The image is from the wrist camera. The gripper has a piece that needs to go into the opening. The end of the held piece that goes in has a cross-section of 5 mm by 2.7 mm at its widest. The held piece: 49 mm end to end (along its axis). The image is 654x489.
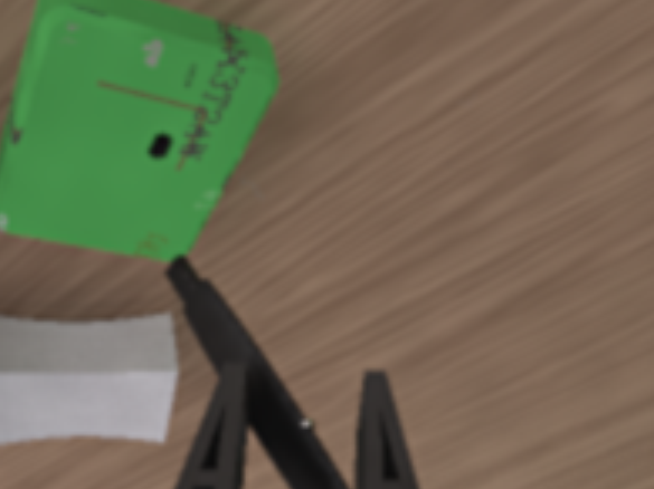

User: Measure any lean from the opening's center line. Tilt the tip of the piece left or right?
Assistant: Right
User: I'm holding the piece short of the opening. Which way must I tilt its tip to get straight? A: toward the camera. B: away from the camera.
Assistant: B
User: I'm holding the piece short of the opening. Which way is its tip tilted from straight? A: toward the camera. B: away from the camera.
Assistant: A
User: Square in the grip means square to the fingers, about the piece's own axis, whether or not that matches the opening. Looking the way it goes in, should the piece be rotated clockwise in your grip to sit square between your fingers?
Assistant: No
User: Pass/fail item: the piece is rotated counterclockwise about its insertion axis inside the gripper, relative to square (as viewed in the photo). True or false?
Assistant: False
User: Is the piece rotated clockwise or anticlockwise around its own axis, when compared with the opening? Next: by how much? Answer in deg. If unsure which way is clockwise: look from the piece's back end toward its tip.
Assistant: Can't tell exactly from this view: probably between 24° clockwise and 9° anticlockwise. A closer look or another angle would help.
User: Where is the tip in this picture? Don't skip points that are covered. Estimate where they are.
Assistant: (175, 265)
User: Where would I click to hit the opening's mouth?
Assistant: (160, 146)
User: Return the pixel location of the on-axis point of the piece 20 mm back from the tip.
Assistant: (245, 374)
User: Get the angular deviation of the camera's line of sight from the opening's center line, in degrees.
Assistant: 43°
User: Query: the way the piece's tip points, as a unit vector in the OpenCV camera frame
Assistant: [-0.53, -0.81, 0.25]
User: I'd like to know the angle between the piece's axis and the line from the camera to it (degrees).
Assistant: 64°
